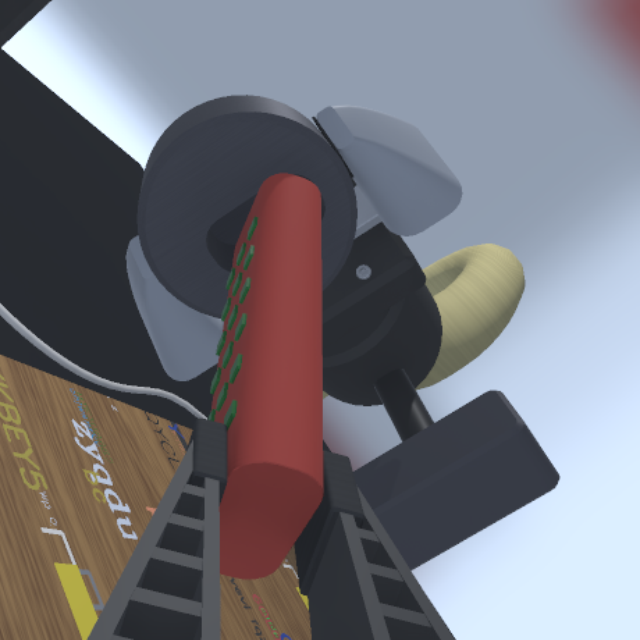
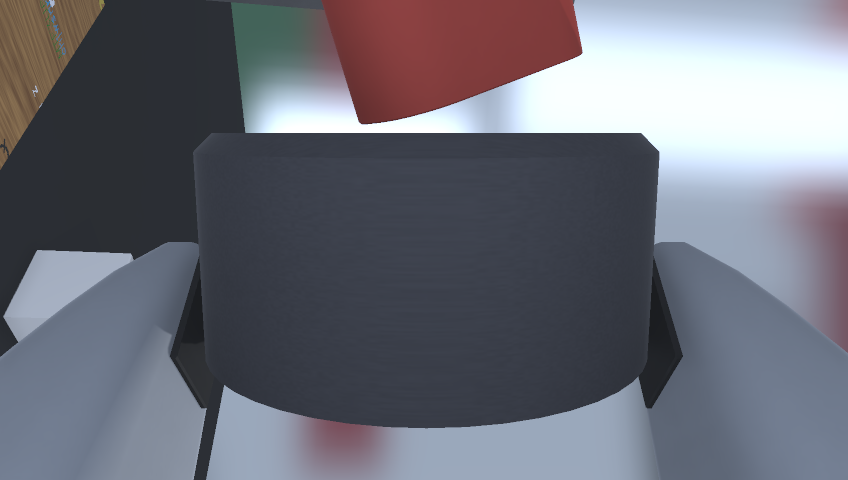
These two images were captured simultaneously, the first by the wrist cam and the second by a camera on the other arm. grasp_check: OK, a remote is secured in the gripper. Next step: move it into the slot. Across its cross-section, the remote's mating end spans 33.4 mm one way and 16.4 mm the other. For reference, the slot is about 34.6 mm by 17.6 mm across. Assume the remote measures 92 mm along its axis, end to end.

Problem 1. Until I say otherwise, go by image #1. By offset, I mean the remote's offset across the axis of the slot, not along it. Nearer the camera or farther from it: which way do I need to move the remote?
Farther from it.

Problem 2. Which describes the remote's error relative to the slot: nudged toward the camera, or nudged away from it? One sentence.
It's nudged toward the camera.

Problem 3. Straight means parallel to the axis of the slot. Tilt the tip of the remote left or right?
Left

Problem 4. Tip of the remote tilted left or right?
Right

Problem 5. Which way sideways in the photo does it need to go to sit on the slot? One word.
left

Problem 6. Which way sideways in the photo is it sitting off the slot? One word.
right

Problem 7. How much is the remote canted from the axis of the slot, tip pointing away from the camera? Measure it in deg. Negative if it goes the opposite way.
-12

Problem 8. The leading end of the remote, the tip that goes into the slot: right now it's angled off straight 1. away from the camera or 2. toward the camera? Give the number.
2

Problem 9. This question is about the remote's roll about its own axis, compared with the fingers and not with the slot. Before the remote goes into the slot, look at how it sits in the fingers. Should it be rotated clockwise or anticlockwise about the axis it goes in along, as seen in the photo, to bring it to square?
It should be rotated anticlockwise.

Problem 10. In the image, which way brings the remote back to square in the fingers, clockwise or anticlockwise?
anticlockwise

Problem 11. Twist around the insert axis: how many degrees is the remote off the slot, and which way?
37°, counterclockwise

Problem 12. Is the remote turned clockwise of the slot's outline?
No.
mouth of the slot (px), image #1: (265, 224)
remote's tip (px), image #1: (276, 226)
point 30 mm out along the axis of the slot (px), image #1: (277, 264)
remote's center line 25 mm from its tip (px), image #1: (272, 284)
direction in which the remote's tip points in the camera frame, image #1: [0.09, -0.56, 0.82]
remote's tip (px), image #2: (475, 86)
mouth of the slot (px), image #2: (453, 132)
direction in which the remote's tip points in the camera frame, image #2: [0.27, 0.92, 0.30]
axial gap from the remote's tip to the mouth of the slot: 6.0 mm
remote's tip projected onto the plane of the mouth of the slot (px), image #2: (474, 132)
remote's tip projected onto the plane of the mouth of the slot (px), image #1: (274, 219)

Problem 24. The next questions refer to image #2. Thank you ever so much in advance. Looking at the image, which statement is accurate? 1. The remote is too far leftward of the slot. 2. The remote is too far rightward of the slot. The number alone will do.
2
